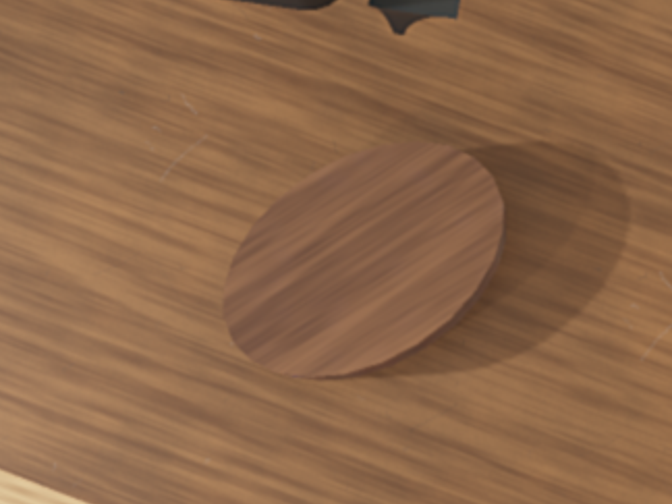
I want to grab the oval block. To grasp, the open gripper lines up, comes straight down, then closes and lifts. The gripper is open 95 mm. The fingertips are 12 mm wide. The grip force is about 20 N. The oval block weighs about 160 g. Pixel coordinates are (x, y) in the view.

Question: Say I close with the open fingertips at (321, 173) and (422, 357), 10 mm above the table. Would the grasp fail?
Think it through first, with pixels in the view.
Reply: Way in: clear.
The fingers overlap it by 19 mm from their tips.
Width at the pads: 87 mm
Once gripped, the pads press on it head-on.
Weight: about 160 g
Center of mass: (368, 262), 1 mm horizontally from the middle of where it's gripped
The pads can hold that.
Answer: No
